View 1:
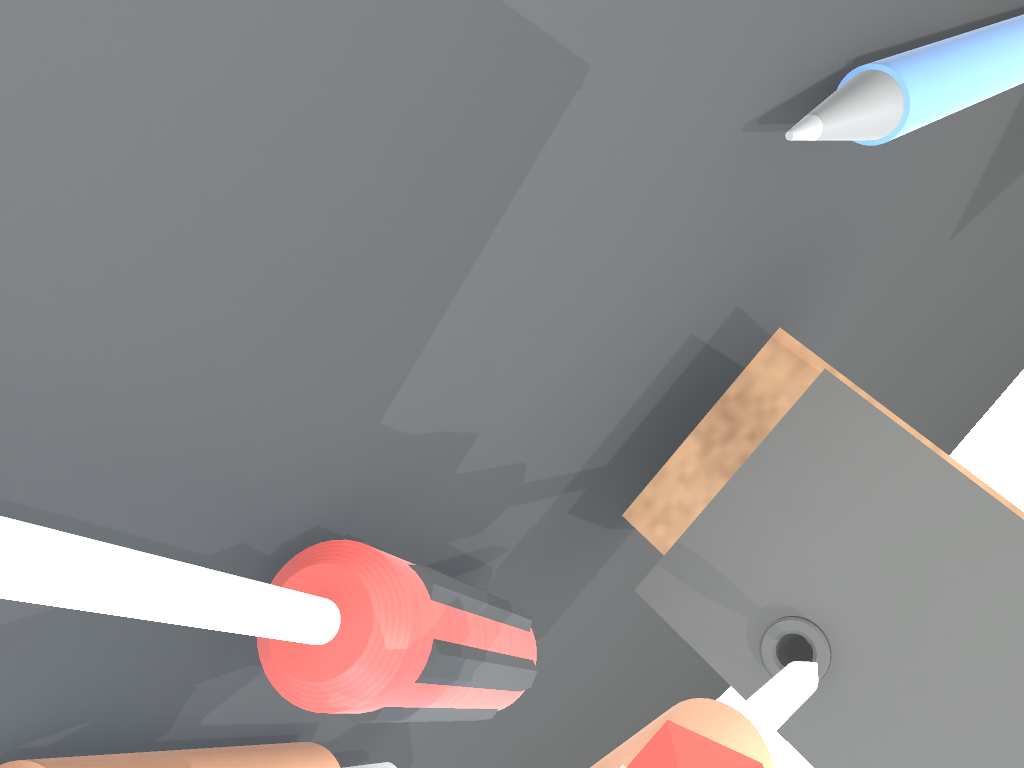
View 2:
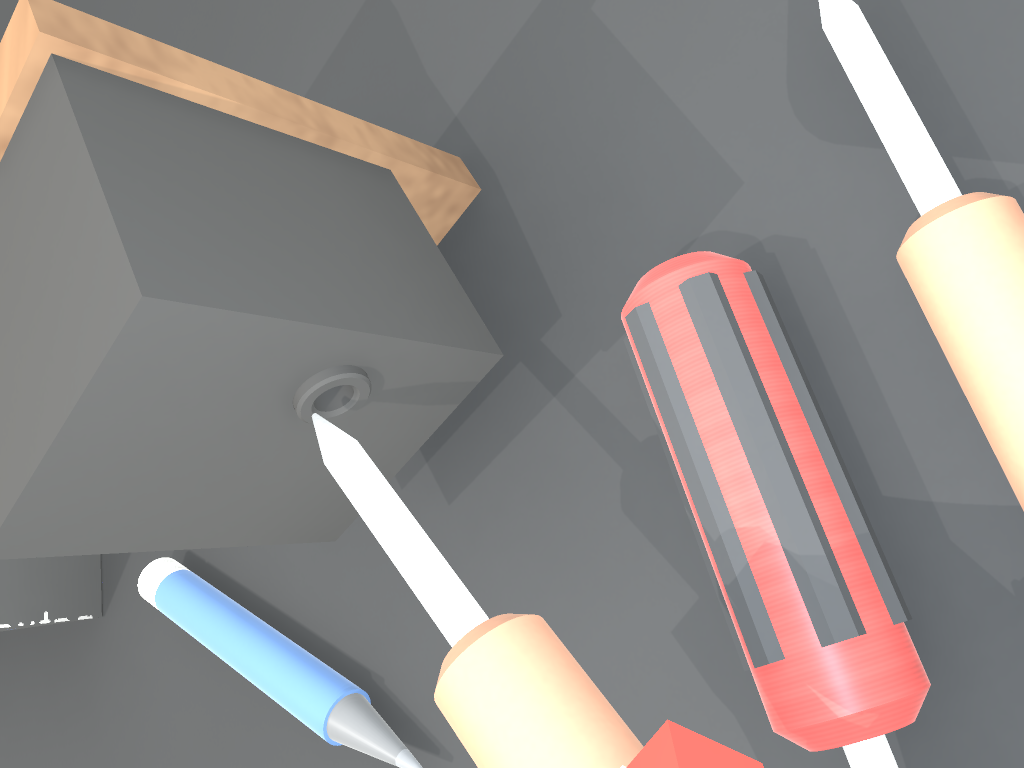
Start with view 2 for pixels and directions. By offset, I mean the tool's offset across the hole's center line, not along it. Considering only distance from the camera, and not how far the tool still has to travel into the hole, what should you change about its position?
Move it farther from the camera
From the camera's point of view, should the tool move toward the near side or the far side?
Toward the far side.
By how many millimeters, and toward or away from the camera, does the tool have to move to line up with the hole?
1.5 mm away from the camera.
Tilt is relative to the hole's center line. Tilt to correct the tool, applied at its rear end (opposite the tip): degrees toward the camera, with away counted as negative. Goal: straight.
-7°
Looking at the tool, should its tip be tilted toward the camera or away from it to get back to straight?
toward
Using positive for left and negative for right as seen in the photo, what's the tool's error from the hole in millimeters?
+3.1 mm
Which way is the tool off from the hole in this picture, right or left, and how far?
Left, 3.1 mm
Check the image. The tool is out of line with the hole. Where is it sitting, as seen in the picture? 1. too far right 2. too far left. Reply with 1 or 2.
2
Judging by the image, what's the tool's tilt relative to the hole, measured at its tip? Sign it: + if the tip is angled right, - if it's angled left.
-9°
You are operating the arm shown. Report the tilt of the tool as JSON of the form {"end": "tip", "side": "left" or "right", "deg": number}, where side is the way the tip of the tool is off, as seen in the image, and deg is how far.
{"end": "tip", "side": "left", "deg": 9}
